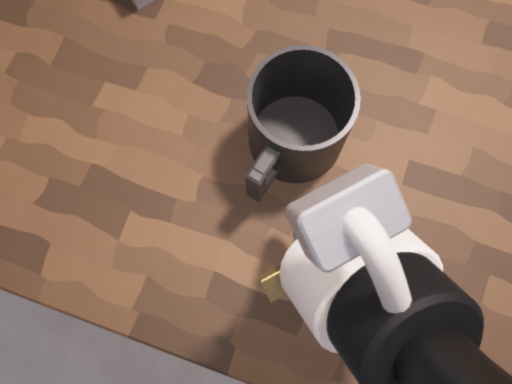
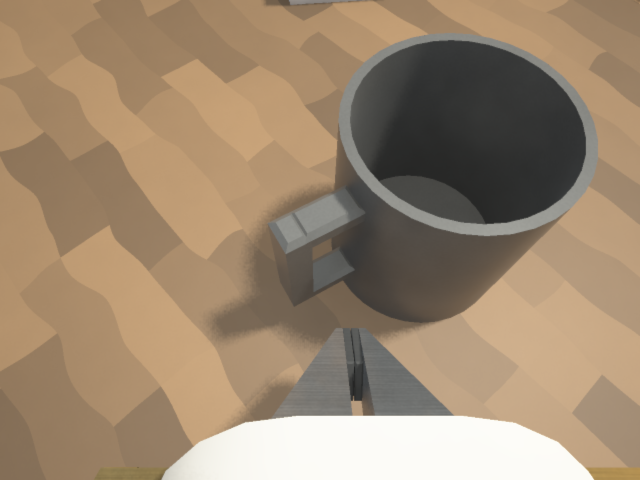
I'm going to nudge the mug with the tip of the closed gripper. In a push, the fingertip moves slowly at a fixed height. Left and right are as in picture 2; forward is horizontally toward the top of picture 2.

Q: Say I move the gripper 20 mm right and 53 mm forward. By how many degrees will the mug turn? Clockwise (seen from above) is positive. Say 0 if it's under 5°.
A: 9

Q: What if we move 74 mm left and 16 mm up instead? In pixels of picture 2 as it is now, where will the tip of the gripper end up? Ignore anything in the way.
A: (94, 332)

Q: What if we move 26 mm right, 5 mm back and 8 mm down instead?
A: (426, 365)
